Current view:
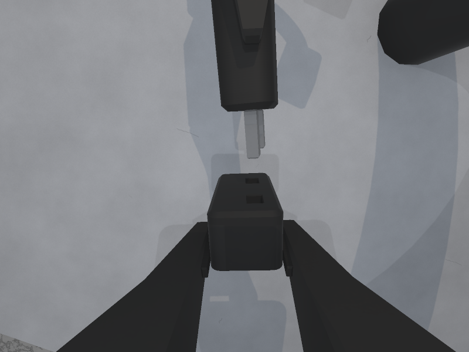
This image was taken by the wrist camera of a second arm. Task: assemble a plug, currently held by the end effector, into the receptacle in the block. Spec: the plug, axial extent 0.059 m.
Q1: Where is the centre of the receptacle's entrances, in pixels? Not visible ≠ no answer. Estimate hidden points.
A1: (253, 188)

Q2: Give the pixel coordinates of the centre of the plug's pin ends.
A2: (257, 151)

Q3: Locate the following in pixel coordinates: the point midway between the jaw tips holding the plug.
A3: (249, 69)

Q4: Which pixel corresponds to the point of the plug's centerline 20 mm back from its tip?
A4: (254, 98)

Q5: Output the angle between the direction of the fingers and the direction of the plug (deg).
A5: 6

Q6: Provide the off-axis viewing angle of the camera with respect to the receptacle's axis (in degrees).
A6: 71

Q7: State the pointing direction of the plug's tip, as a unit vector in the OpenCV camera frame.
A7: [0.08, 0.96, 0.25]

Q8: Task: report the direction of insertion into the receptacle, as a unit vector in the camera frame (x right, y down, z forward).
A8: [0.04, 0.96, 0.27]

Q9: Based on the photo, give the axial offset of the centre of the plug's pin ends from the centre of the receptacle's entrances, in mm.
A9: 14.3

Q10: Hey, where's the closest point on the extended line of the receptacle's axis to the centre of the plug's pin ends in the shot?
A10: (252, 153)

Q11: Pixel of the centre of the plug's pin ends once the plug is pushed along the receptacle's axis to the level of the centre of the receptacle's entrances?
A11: (257, 186)

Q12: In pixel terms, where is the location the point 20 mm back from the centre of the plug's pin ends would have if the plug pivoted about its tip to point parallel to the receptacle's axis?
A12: (256, 98)

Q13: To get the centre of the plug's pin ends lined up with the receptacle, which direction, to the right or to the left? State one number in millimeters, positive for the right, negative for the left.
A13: -1.9

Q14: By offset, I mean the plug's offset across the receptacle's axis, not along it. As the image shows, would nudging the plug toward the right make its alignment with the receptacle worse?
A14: Yes

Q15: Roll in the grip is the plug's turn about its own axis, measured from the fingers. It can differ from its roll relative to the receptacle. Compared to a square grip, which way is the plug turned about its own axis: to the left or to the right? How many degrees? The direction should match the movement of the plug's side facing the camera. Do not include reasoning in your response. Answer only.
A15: 10 degrees left

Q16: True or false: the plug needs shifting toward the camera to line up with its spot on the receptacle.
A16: True

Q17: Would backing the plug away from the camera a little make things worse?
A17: Yes

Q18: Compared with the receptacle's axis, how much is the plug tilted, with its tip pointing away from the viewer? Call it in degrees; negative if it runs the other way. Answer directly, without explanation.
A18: -1

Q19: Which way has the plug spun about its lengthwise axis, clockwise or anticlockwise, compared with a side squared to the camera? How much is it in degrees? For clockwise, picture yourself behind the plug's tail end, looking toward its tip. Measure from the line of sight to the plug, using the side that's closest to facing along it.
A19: 7 degrees clockwise

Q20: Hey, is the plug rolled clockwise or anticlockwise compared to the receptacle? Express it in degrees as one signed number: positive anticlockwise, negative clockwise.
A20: -10

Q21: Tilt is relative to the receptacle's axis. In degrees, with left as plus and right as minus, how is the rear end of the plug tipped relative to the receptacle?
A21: +3°

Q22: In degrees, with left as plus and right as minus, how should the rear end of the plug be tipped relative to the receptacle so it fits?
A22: -3°
